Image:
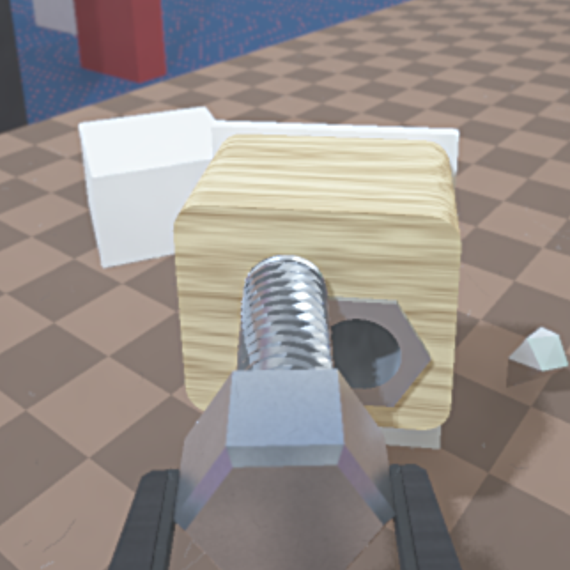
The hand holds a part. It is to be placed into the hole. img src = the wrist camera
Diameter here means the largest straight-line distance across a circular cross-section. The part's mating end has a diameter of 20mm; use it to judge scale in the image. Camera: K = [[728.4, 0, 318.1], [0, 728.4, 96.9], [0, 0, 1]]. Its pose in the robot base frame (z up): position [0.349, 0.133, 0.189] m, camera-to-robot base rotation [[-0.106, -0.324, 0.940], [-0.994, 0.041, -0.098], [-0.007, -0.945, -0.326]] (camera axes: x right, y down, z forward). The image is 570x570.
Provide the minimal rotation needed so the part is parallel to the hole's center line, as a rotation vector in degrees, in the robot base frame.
[1, 4, -9]

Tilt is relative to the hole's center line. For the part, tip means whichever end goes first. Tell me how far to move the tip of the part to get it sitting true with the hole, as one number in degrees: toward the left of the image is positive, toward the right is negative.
-9°

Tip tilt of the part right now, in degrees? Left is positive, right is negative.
+9°

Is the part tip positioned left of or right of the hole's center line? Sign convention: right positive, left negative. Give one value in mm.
-20

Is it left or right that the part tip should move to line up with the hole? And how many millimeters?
20 mm right

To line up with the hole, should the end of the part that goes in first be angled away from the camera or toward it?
away

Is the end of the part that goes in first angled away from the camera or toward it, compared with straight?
toward

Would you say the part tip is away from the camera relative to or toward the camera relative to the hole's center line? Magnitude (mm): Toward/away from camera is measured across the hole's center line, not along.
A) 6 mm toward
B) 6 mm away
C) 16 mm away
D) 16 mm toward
D

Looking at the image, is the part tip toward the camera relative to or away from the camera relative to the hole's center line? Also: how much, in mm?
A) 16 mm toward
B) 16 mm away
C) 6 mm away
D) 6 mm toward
A

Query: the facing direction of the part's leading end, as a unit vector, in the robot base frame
[1.00, -0.06, 0.07]
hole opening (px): (358, 354)
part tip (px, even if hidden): (285, 287)
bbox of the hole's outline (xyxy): [317, 319, 401, 388]
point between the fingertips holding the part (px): (285, 475)
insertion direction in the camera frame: [0.11, -0.33, 0.94]
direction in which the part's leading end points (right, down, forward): [-0.04, -0.39, 0.92]
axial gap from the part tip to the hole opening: 2 mm
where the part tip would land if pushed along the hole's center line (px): (286, 283)
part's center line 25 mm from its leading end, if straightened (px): (266, 357)
